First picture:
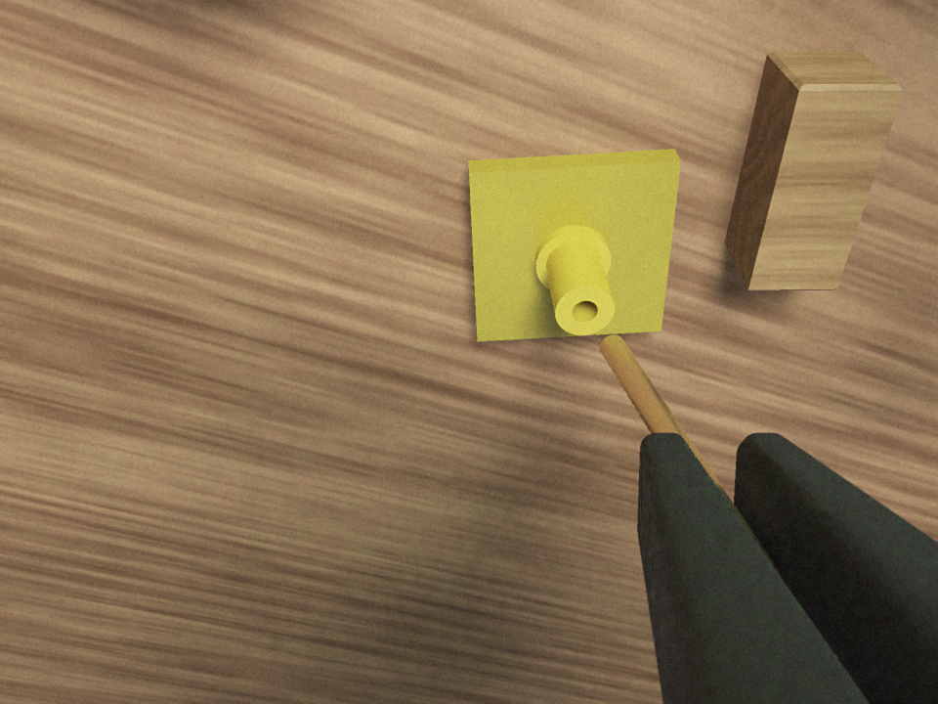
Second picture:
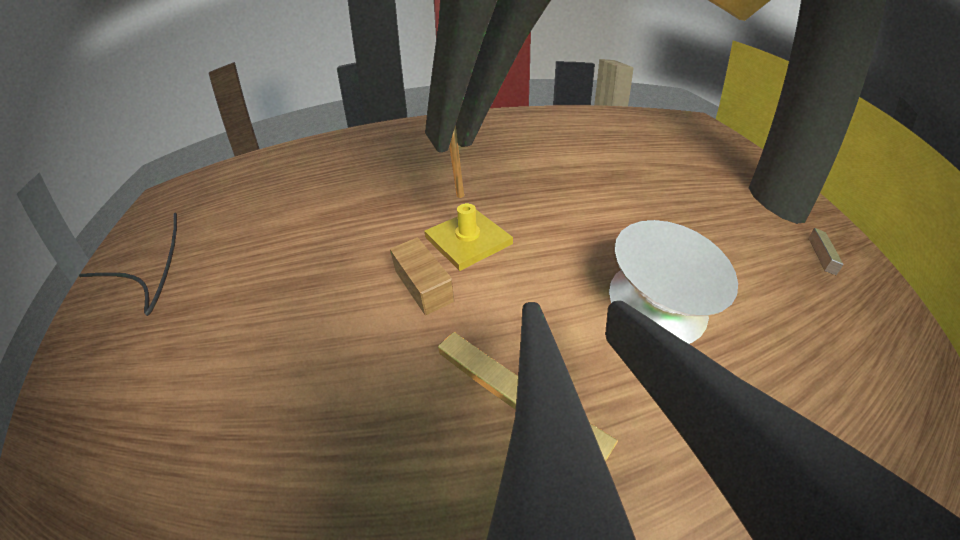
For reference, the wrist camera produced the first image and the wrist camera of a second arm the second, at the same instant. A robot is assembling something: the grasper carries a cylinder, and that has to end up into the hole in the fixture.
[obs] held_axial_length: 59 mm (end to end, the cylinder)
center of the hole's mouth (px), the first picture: (584, 311)
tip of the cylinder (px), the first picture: (611, 345)
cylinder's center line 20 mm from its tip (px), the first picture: (651, 408)
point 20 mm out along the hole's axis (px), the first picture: (601, 380)
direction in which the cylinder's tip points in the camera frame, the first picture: [-0.17, -0.49, 0.85]
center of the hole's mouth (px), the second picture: (466, 208)
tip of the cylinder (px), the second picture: (460, 195)
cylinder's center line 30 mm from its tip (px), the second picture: (454, 152)
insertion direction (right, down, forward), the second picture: [0.02, 0.72, 0.69]
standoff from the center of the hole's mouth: 10.4 mm
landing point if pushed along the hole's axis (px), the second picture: (461, 210)
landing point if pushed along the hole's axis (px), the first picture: (602, 311)
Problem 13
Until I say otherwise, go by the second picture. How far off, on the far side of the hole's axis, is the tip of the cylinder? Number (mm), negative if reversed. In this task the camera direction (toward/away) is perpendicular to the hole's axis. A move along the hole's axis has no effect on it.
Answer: -1.5
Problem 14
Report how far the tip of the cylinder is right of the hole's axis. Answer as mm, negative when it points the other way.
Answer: -2.9
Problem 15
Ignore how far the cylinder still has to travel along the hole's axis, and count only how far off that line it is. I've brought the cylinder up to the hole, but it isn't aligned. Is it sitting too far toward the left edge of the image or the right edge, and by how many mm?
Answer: The left edge, 2.9 mm
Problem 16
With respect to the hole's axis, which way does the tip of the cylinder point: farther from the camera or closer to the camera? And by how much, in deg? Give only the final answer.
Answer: farther, 11.0°
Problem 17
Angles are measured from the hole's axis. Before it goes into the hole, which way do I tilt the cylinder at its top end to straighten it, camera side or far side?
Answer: Far side
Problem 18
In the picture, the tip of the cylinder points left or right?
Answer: right
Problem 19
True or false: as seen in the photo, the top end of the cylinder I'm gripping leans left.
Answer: True
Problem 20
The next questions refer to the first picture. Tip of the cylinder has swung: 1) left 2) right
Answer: 1
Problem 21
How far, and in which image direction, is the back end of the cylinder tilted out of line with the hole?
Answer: 9.8° to the right
